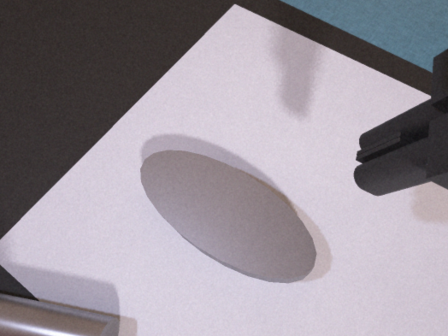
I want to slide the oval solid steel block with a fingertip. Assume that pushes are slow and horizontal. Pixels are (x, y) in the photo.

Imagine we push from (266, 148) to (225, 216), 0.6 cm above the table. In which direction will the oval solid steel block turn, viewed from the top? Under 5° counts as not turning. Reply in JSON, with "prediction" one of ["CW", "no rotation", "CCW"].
{"prediction": "no rotation"}
